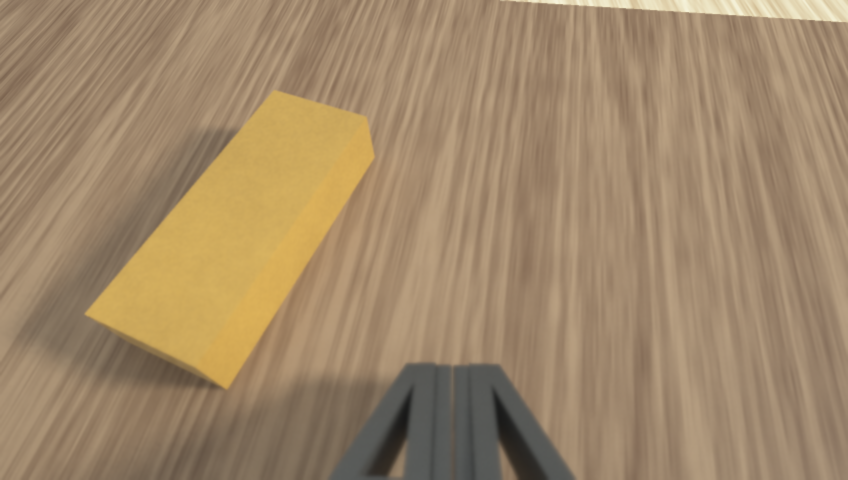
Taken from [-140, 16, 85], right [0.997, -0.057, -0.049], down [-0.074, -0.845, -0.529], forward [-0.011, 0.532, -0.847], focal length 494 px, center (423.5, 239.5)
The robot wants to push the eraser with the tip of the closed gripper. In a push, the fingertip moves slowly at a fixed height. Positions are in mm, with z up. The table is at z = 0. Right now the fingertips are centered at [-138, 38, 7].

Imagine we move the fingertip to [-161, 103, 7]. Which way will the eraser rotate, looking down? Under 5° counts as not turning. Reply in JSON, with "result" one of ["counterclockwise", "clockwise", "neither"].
{"result": "counterclockwise"}

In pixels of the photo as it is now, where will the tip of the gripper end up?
[323, 104]

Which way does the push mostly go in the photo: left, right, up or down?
up
